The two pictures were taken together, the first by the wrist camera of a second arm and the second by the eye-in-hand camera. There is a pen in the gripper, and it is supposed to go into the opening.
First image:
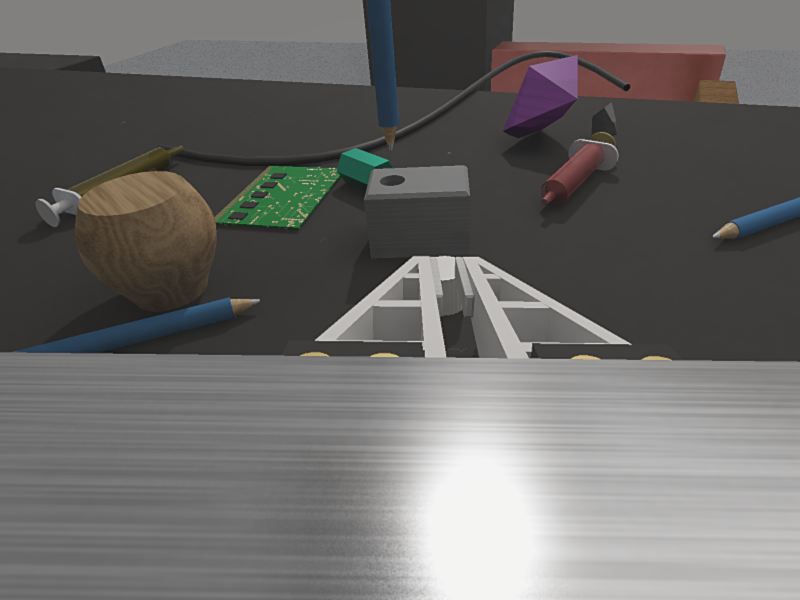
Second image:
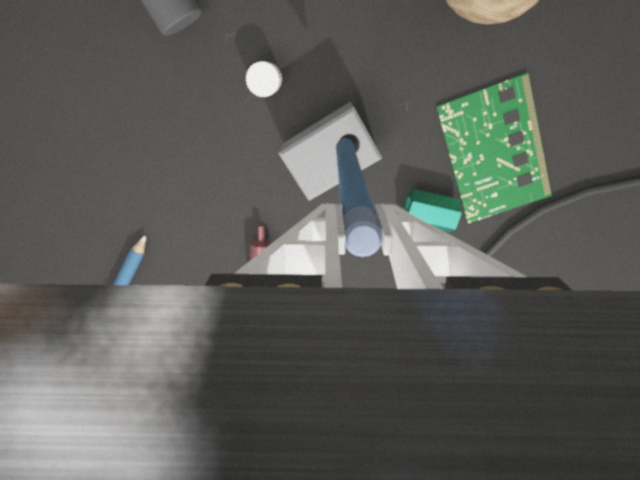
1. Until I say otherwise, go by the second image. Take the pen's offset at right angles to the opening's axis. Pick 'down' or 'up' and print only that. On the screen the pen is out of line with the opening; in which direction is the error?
up

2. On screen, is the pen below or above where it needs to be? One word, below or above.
above

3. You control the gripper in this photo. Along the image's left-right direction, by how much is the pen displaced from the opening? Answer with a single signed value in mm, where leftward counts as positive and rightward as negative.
+3.5 mm

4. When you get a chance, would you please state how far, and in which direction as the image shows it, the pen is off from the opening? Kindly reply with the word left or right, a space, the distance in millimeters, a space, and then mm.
left 3.5 mm

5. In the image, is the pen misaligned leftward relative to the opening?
Yes
